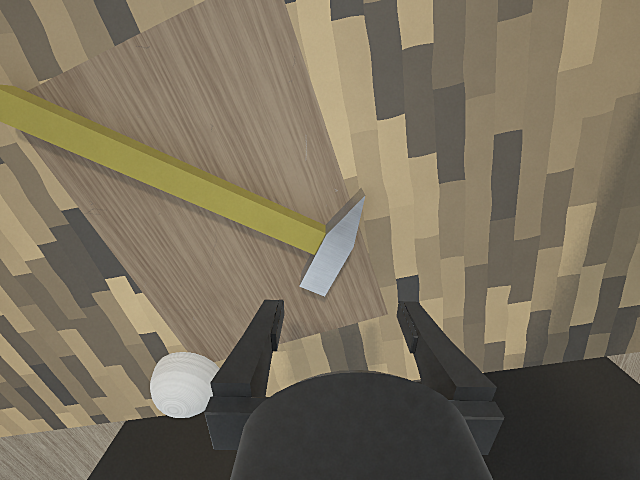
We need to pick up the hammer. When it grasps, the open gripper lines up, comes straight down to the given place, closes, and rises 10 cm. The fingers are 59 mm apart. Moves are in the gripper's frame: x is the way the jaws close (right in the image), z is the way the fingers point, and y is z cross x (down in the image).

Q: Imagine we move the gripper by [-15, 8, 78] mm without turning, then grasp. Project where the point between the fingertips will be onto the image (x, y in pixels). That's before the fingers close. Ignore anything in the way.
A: [315, 253]

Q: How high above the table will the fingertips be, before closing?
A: 12 mm

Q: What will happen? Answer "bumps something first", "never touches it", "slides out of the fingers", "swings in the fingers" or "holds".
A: holds
